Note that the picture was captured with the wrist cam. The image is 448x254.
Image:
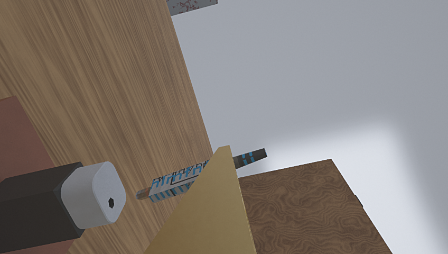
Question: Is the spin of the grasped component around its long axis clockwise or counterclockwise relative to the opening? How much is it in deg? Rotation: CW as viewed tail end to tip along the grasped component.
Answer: Hard to tell from this view: somewhere between 21° clockwise and 24° counterclockwise. I'd look again from closer, or from another side.
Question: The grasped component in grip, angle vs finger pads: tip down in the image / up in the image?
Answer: down
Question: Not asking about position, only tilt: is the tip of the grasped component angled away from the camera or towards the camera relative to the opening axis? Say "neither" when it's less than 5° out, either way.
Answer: away
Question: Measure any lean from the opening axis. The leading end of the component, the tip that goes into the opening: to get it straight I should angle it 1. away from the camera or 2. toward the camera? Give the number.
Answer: 2
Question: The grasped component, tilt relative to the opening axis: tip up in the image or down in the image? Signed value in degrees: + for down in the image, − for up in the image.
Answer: 6
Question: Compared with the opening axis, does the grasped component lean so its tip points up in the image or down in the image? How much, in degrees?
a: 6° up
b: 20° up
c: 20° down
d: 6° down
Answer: d
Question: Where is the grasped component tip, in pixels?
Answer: (137, 196)
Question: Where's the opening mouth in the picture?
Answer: (111, 203)
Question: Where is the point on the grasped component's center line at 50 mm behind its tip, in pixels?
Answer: (238, 161)
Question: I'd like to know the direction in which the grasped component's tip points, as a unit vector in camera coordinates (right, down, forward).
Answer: [-0.92, 0.34, 0.17]
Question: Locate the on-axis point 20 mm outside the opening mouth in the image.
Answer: (152, 194)
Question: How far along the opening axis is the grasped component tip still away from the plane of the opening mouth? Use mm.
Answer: 12.0 mm
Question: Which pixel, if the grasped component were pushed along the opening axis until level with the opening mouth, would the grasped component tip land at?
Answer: (112, 201)
